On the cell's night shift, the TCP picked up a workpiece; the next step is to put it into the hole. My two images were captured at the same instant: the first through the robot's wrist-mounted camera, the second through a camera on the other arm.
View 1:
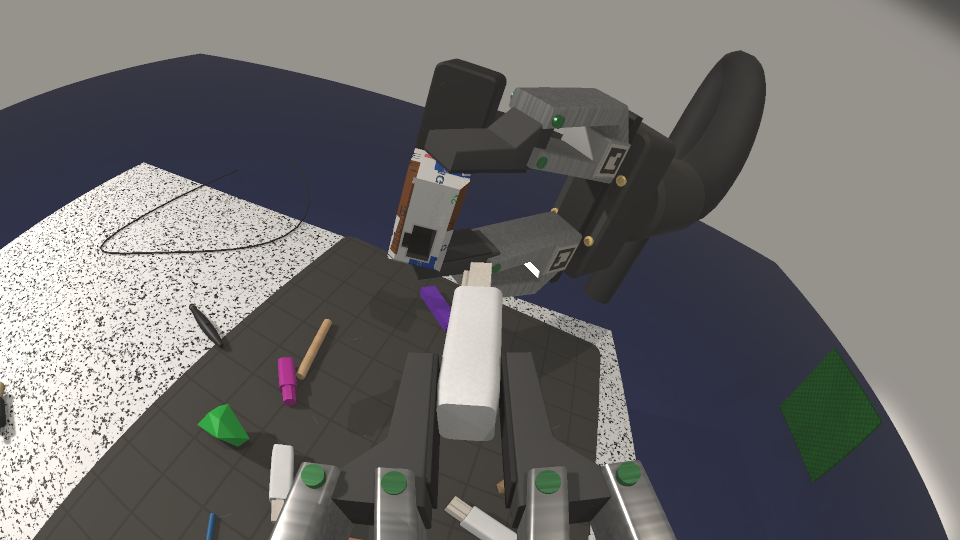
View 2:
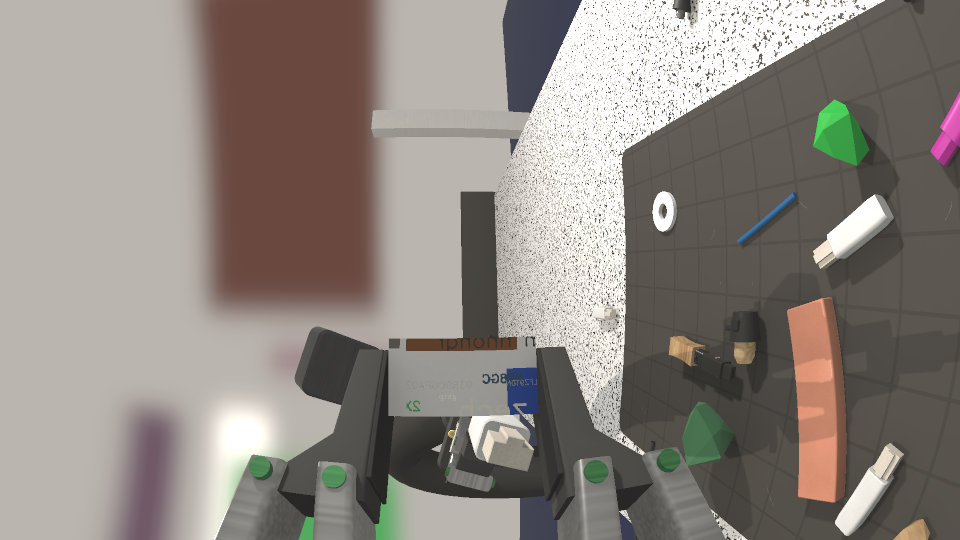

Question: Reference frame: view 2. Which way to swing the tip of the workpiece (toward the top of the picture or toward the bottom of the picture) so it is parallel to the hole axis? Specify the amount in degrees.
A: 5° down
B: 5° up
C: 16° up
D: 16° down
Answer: B
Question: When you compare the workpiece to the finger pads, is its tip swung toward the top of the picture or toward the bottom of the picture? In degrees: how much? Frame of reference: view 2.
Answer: 5° down
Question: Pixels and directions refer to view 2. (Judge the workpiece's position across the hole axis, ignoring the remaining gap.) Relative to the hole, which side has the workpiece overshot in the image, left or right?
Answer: Right
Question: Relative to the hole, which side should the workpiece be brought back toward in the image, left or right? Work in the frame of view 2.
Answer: Left
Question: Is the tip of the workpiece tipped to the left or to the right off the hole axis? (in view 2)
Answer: right
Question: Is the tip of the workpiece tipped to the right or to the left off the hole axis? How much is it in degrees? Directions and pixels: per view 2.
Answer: 3° right
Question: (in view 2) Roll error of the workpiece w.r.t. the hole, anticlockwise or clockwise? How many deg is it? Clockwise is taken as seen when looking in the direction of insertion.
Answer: 17° anticlockwise
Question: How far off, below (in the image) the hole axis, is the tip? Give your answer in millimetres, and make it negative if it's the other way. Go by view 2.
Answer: 21.3
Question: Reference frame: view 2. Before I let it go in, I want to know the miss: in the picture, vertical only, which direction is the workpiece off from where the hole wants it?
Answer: Down
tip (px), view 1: [481, 277]
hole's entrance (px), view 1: [421, 243]
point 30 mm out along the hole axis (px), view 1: [409, 311]
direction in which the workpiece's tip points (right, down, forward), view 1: [0.06, -0.55, 0.83]
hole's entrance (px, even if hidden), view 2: [486, 379]
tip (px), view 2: [511, 456]
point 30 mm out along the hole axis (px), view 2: [481, 381]
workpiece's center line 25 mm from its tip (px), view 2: [498, 437]
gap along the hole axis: 1.4 mm
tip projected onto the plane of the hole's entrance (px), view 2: [511, 457]
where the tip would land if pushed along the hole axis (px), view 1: [481, 274]
